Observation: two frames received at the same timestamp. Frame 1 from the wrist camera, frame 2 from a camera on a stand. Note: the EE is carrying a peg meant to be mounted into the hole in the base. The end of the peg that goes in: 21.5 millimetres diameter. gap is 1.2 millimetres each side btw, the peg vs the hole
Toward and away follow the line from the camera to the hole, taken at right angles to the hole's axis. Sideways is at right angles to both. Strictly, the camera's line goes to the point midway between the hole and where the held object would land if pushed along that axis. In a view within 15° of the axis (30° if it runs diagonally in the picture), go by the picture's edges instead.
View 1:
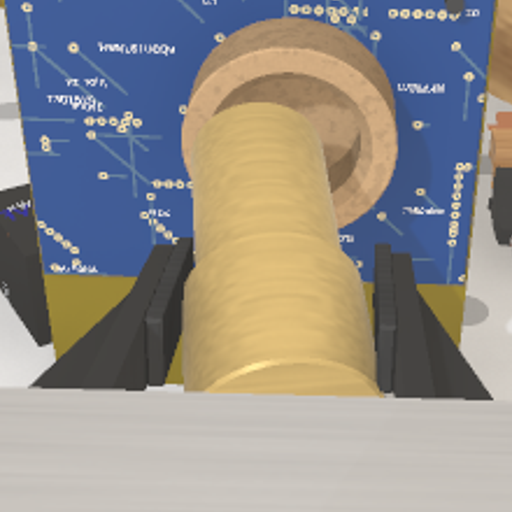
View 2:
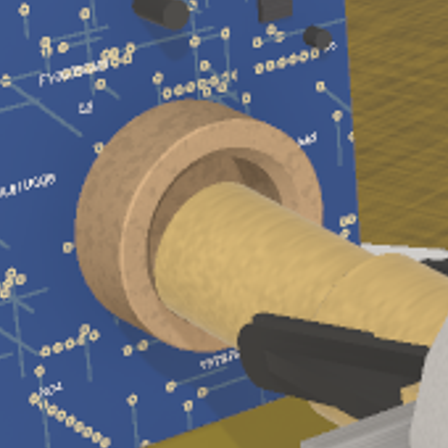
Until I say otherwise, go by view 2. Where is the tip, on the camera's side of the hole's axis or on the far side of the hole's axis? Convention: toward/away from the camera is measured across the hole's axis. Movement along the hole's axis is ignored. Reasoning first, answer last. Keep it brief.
View 2: tip at (210, 249), hole at (225, 237)
View 1: tip at (257, 156), hole at (289, 149)
Let g be the gap along the axis, d the offset away from view 2's camera, and s the offset downward in view 2
s ≈ 2.7 mm
In view 2 it looks -1.2 mm out along the axis: 0.61 g + 0.79 d = -1.2
In view 1 it looks -5.1 mm across the axis (right is positive): 0.85 d - 0.53 s = -5.1
Solving: g = 3.6 mm, d = -4.3 mm
So: Camera's side

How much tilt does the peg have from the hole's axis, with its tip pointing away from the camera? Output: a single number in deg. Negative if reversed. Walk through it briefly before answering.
If it were straight, the peg would be seen about 37° from end-on
It's seen about 49° from end-on
Its rear end leans 49 - 37 = 12° away from the camera, so its tip points towards the camera
So: -12

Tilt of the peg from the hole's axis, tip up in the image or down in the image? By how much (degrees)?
Up, 2 deg
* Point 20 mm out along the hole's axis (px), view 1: (283, 211)
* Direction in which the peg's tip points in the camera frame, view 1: [-0.15, -0.66, 0.73]
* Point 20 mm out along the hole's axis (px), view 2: (302, 274)
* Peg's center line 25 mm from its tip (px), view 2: (327, 314)
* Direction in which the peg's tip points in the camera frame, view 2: [-0.74, -0.38, 0.56]
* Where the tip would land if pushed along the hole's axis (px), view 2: (196, 242)
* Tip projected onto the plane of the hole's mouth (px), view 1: (259, 145)
